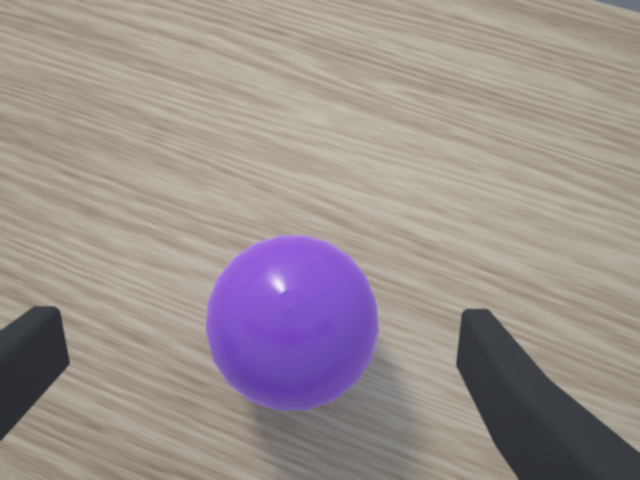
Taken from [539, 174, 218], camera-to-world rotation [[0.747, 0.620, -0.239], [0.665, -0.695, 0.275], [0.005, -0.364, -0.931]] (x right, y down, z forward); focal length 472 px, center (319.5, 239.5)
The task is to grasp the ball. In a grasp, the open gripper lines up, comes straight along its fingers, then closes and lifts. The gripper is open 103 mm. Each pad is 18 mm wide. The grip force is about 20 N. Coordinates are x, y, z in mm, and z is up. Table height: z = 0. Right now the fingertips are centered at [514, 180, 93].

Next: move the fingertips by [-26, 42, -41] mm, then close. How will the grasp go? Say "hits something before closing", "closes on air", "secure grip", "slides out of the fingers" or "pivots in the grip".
slides out of the fingers
